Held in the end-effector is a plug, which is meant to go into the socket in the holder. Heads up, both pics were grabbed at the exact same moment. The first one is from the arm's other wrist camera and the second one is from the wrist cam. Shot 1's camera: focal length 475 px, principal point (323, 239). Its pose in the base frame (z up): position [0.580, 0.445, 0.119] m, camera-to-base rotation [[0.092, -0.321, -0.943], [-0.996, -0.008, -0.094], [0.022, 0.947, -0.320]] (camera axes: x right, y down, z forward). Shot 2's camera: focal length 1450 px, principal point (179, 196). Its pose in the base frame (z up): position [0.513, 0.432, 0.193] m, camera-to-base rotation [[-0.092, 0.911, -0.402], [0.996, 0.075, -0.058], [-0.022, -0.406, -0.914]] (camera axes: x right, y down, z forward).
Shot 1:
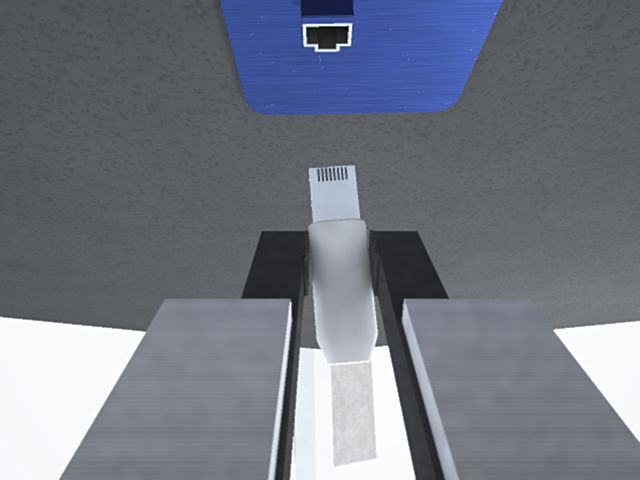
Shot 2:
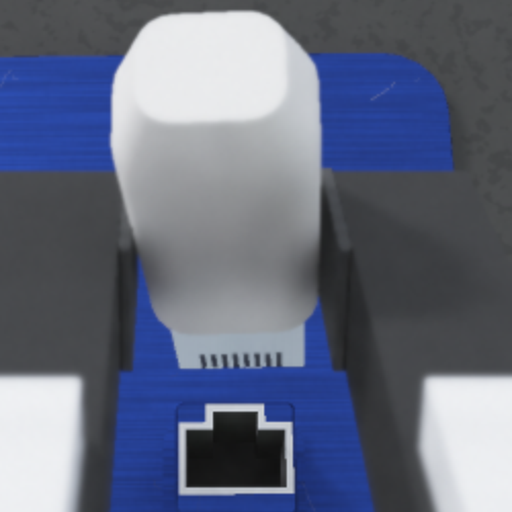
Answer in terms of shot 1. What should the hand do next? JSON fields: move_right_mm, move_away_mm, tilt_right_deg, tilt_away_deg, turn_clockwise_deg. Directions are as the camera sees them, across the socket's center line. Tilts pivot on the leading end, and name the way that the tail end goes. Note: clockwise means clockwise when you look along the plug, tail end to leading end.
{"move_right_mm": 0.0, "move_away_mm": -1.3, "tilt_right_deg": -3, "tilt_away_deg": -3, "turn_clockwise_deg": 0}
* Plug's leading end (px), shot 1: (331, 171)
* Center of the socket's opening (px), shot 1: (327, 35)
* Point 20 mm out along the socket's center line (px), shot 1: (329, 94)
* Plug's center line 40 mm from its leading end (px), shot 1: (345, 326)
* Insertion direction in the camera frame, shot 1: [-0.02, -0.95, 0.32]
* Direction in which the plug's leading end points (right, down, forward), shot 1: [-0.08, -0.96, 0.28]
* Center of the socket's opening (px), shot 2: (235, 457)
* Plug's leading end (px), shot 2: (241, 335)
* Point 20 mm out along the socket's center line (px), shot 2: (238, 413)
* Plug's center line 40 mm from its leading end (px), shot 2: (217, 129)
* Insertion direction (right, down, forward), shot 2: [0.02, 0.41, 0.91]
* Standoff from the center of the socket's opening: 42.7 mm
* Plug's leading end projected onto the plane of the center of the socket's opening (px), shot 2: (235, 447)
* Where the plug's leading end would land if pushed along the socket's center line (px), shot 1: (327, 38)
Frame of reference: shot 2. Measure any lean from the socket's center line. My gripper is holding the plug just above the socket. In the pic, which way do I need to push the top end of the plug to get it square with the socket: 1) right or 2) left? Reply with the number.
1
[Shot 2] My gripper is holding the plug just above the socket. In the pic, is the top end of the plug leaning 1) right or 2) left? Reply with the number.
2
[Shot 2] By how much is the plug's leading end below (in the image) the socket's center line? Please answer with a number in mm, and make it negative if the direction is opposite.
-1.3
